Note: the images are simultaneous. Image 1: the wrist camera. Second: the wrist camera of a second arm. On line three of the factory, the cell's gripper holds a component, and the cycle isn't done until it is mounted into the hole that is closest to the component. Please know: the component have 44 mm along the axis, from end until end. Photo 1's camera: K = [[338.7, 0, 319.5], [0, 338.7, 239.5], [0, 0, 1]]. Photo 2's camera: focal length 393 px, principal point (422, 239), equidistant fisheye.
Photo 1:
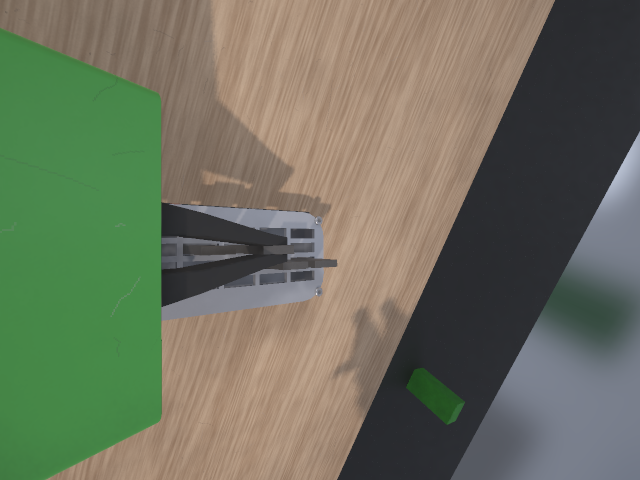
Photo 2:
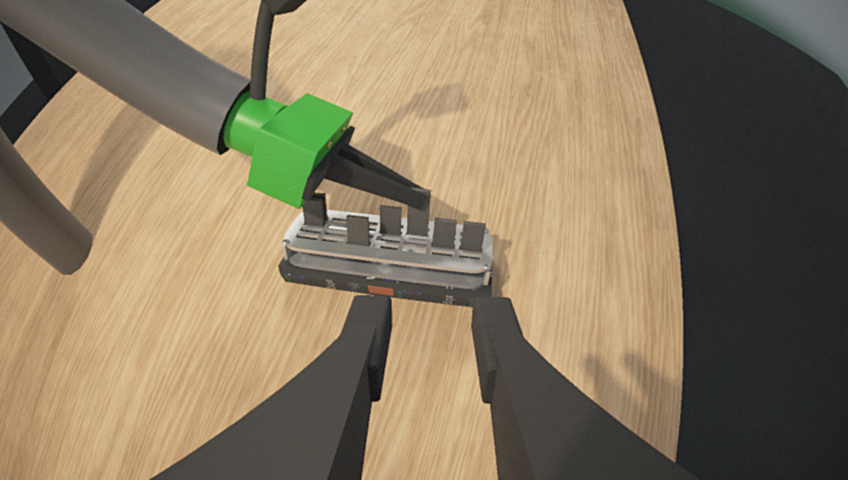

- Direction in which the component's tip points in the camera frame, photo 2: [-0.05, 0.81, 0.59]
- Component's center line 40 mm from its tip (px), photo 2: (419, 193)
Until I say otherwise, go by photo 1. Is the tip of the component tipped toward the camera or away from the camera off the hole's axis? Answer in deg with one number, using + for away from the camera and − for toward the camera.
0
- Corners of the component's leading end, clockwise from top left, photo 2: (407, 230), (428, 233), (427, 236), (406, 233)
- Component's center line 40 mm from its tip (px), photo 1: (275, 249)
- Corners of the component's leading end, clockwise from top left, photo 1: (227, 245), (255, 244), (255, 252), (227, 252)
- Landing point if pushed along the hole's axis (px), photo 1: (240, 248)
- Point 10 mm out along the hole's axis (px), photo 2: (417, 226)
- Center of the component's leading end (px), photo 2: (417, 233)
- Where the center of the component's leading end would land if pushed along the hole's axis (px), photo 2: (417, 235)
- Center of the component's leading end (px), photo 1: (241, 248)
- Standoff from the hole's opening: 2.1 mm
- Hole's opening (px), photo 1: (240, 248)
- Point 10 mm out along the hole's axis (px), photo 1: (247, 249)
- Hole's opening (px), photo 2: (417, 235)
